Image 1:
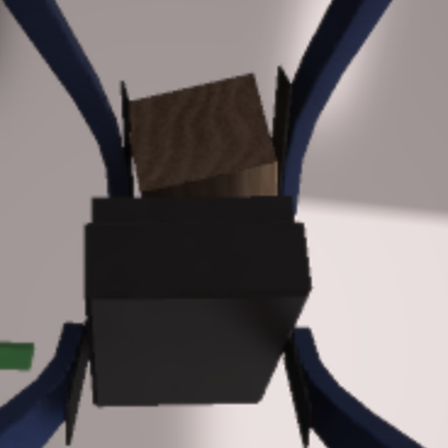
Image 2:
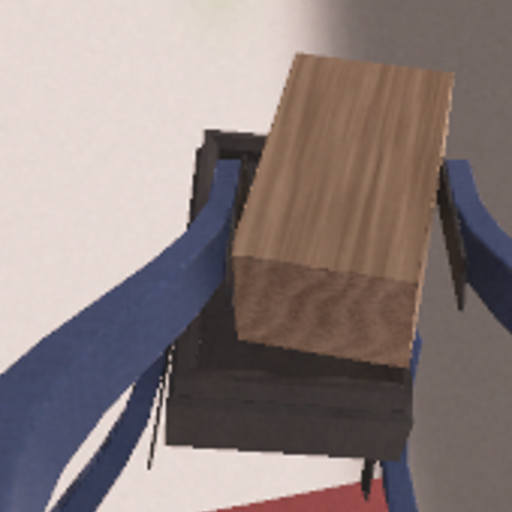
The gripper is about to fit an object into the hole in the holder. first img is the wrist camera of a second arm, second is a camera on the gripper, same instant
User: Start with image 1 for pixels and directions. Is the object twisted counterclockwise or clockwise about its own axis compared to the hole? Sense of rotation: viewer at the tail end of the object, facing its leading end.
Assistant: clockwise
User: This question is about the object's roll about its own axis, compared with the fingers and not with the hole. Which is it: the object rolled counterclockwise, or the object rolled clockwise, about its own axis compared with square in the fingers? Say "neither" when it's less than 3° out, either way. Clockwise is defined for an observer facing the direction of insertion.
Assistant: clockwise
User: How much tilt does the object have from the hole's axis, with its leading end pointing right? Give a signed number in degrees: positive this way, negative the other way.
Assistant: 7
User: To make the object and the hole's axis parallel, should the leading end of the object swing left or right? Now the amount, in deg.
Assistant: left, 7°
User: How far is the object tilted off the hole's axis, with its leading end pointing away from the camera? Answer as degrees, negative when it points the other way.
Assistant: 1
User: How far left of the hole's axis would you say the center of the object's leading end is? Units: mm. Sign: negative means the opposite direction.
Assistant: -9.1
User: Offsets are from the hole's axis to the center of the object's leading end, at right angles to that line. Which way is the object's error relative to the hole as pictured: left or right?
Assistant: Right
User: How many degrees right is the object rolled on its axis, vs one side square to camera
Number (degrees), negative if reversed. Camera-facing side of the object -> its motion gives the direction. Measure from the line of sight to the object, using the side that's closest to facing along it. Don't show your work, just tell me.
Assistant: 2
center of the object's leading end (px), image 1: (217, 234)
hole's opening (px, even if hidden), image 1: (182, 268)
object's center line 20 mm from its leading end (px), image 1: (202, 166)
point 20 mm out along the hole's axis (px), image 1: (178, 199)
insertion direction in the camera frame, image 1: [0.04, 0.92, -0.40]
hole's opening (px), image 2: (298, 249)
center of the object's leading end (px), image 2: (347, 245)
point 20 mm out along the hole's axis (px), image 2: (310, 181)
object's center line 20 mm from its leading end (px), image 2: (349, 174)
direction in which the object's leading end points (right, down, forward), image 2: [0.01, 0.67, 0.74]
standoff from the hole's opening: 7.3 mm
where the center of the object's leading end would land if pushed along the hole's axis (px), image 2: (342, 268)
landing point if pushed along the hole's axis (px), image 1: (219, 260)
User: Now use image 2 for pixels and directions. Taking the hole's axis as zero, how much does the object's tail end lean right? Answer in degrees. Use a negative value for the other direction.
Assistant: -7
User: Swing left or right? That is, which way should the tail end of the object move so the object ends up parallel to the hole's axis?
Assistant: right
